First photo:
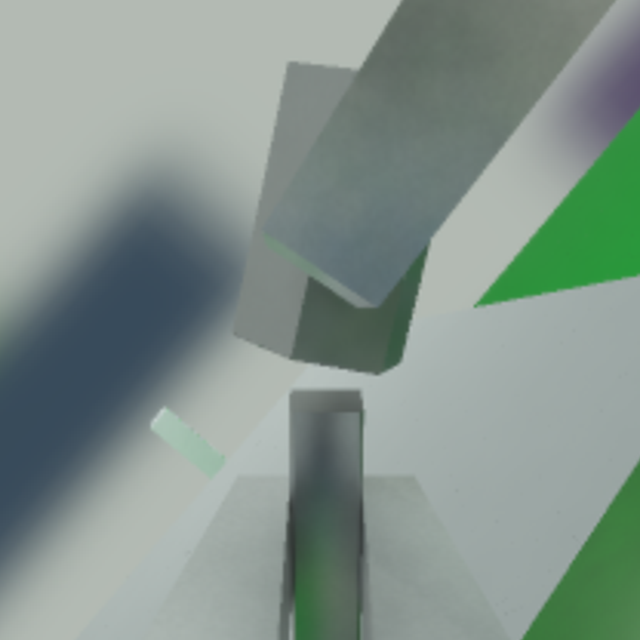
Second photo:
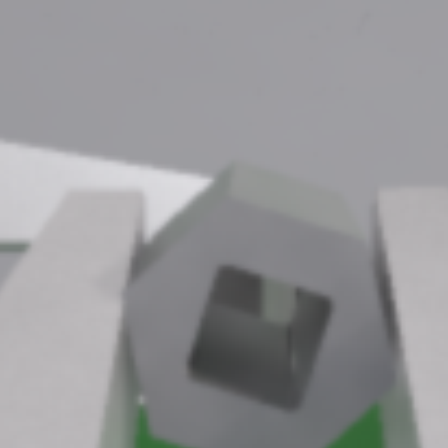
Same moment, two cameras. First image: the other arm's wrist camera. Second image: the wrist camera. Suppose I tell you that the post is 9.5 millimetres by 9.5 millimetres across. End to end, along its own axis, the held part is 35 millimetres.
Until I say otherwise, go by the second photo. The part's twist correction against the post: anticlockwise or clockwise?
The twist correction is anticlockwise.

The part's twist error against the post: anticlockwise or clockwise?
The twist error is clockwise.

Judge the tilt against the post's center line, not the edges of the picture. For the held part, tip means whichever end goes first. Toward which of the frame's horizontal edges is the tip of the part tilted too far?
Toward the top edge

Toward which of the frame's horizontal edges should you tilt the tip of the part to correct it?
Toward the bottom edge

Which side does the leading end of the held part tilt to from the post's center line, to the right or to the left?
Left

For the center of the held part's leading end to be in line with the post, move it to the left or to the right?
Left

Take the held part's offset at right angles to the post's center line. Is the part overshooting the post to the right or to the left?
right
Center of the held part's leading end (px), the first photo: x=318, y=350
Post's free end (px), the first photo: x=326, y=399
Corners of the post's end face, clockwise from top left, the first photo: x=290, y=388, x=360, y=388, x=364, y=411, x=288, y=411
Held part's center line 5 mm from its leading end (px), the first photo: x=326, y=314
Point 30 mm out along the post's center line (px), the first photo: x=325, y=164
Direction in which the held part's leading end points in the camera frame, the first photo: [-0.22, 0.96, 0.20]
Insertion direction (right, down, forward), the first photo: [0.00, 0.95, 0.30]
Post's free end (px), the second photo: x=220, y=279
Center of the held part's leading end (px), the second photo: x=258, y=268
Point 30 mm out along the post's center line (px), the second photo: x=180, y=262
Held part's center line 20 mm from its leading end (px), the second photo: x=258, y=303
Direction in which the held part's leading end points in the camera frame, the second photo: [0.00, -0.01, 1.00]
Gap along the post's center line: 5.4 mm
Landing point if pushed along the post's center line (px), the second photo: x=263, y=270
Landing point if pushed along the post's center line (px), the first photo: x=318, y=388

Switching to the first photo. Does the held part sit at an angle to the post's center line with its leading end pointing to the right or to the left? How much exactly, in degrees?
13° left

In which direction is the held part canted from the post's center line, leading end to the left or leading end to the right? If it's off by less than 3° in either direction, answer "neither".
Left
